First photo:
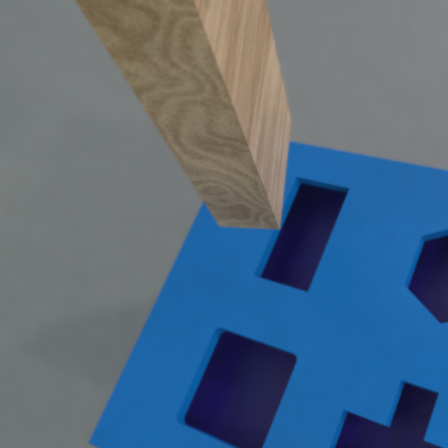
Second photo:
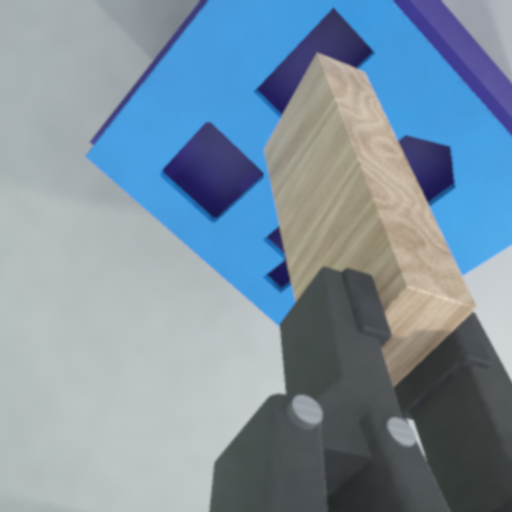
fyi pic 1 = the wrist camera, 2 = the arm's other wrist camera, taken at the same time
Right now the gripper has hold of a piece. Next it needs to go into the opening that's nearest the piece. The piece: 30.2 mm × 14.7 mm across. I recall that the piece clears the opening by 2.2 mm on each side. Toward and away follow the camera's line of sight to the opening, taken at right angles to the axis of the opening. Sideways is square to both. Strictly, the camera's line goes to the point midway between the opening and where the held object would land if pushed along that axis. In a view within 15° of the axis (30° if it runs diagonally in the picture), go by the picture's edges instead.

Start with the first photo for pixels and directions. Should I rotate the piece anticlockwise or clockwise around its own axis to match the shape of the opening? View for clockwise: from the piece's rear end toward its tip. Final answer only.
clockwise
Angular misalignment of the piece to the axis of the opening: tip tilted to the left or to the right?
left
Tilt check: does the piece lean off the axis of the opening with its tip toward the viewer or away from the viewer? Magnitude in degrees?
away, 13.8 degrees
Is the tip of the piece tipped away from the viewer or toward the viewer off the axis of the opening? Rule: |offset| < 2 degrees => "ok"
away
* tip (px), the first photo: [256, 172]
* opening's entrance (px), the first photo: [301, 231]
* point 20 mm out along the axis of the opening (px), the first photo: [274, 202]
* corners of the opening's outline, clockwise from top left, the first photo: [296, 176], [349, 188], [307, 292], [253, 275]
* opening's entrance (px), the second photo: [312, 73]
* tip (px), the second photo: [311, 112]
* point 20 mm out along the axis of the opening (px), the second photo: [307, 92]
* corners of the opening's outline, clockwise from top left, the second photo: [333, 7], [375, 52], [293, 131], [253, 91]
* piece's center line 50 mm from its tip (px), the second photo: [347, 221]
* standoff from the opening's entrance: 35.9 mm
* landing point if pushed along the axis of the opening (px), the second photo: [319, 74]
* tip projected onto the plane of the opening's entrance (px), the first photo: [308, 229]
